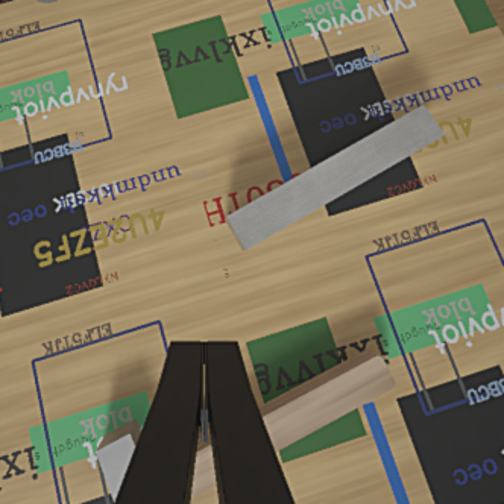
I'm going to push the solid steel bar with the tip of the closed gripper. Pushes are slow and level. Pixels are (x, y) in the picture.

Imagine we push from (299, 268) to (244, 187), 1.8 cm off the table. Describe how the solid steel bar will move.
It slides, and turns clockwise by about 25° (seen from above).
